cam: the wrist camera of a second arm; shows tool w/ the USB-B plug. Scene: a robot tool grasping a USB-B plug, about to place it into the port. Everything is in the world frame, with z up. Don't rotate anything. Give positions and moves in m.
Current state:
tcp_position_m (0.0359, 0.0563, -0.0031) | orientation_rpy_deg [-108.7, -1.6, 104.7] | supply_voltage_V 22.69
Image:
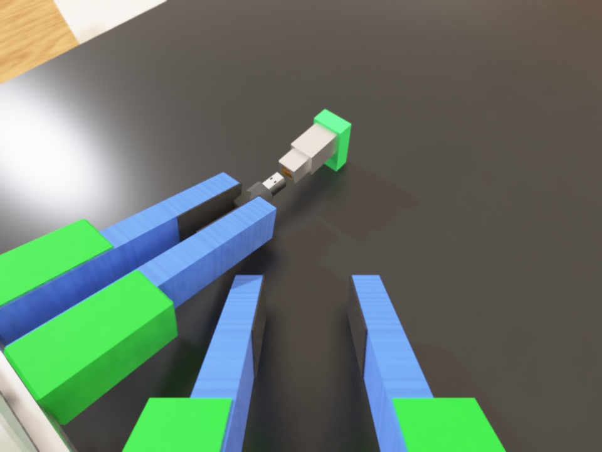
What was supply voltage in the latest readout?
22.69 V
